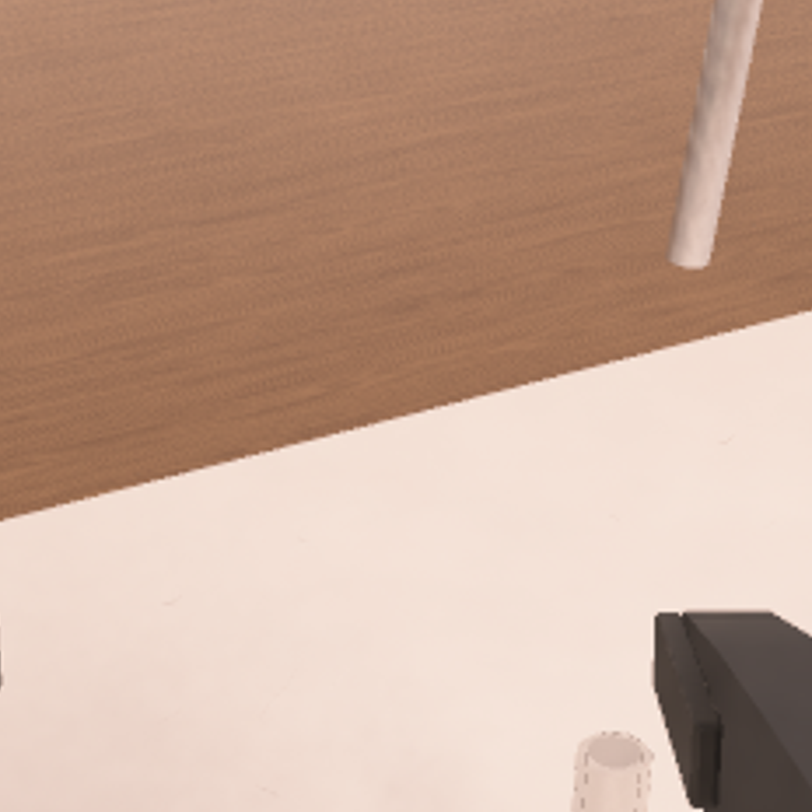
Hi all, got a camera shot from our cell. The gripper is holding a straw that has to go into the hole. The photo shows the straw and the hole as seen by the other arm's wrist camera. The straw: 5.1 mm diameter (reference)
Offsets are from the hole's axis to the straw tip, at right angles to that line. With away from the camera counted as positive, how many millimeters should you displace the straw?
-4.5 mm
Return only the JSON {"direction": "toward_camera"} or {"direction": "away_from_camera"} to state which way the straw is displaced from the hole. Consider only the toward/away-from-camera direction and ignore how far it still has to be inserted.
{"direction": "away_from_camera"}
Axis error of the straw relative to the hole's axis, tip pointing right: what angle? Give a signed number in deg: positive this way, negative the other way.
-5
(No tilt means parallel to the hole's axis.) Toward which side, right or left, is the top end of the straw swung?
right
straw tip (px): (686, 259)
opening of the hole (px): (614, 751)
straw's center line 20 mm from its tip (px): (720, 87)
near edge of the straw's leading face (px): (686, 267)
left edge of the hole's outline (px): (587, 749)
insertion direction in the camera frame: [-0.02, 0.83, 0.55]
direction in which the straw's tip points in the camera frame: [-0.12, 0.83, 0.54]
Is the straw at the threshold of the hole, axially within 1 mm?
no
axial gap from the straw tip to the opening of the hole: 67.1 mm
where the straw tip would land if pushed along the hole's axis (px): (639, 734)
